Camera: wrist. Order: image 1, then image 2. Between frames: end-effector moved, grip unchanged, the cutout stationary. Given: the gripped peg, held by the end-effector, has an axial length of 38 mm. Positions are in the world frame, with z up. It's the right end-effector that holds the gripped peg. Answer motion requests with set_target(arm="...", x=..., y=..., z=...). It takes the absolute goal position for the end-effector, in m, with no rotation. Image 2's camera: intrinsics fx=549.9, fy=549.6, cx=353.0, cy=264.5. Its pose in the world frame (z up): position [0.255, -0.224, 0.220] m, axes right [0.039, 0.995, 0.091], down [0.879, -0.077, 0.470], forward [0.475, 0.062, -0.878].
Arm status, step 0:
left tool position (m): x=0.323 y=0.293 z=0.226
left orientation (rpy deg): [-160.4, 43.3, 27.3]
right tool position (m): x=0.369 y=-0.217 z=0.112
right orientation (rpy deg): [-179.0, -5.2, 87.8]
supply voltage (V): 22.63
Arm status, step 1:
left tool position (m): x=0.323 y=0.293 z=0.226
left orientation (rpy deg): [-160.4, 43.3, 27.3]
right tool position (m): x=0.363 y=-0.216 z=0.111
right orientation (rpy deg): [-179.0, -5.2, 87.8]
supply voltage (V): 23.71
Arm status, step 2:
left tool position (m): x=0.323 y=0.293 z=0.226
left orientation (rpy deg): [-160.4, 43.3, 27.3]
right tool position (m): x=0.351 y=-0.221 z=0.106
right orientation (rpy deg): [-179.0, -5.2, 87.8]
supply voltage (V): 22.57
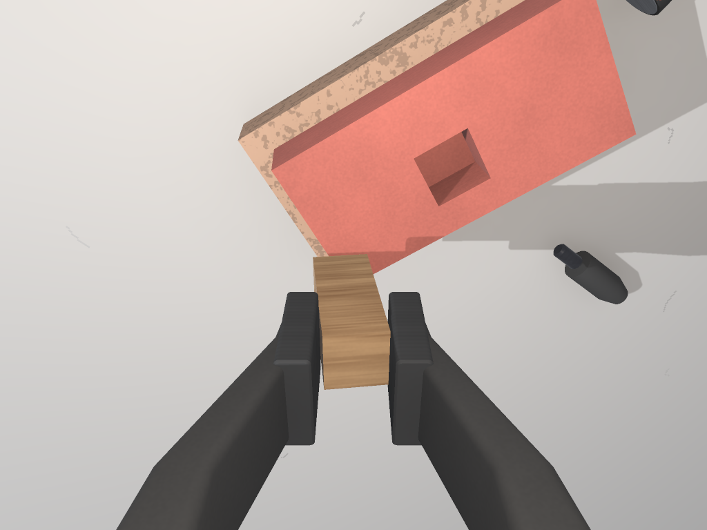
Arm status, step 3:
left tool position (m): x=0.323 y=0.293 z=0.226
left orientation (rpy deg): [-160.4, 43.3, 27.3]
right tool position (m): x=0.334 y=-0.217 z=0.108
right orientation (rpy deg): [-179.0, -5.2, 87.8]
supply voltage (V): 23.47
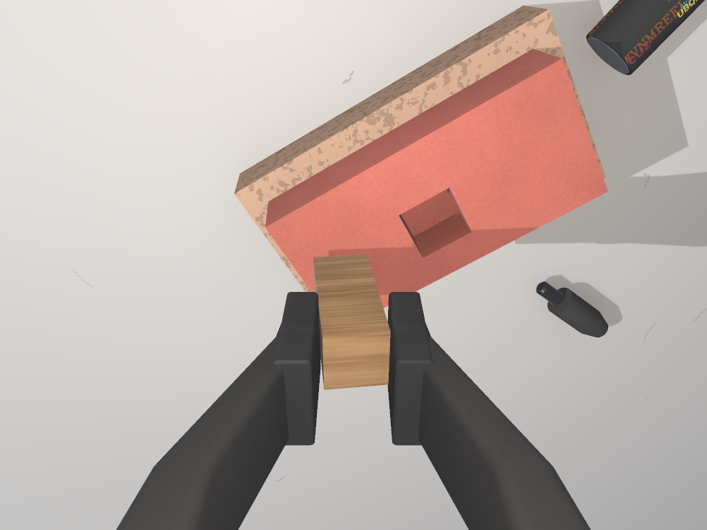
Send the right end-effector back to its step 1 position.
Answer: set_target(arm="right", x=0.363, y=-0.216, z=0.111)

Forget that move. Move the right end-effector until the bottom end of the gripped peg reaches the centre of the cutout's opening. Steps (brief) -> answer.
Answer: Now at x=0.334 y=-0.217 z=0.108
Move by x=-0.014 y=0.028 z=-0.004
x: 0.334 - 0.014 = 0.320
y: -0.217 + 0.028 = -0.189
z: 0.108 - 0.004 = 0.104
Final answer: set_target(arm="right", x=0.320, y=-0.189, z=0.104)

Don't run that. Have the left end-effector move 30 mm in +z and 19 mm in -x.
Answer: set_target(arm="left", x=0.304, y=0.293, z=0.256)
